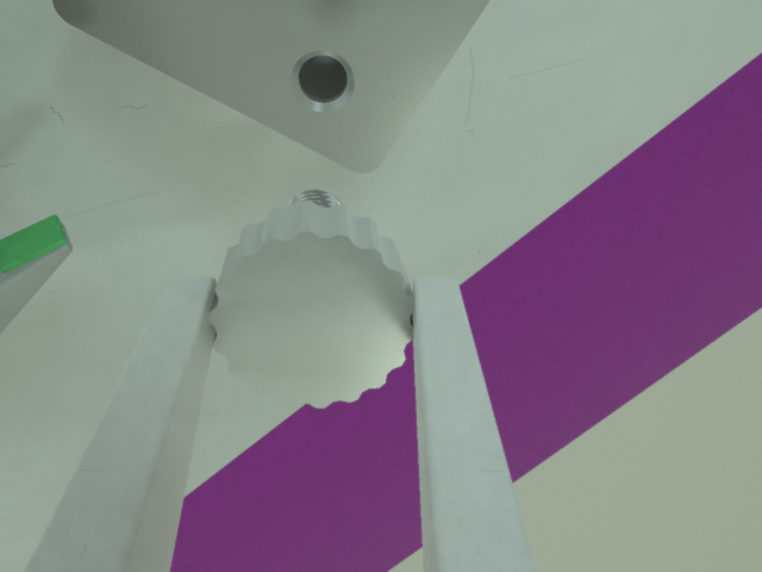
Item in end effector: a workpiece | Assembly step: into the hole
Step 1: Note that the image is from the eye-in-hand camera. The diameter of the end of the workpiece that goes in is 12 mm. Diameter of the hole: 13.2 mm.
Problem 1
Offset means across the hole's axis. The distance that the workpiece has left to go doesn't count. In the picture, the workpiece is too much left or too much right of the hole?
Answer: Too much right
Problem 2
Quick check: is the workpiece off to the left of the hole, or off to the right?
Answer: It's off to the right.
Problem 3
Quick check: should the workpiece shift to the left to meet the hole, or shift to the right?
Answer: It should shift to the left.
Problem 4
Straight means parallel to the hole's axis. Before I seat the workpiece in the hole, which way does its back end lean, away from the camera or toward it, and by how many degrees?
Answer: Toward the camera, by 9 degrees.
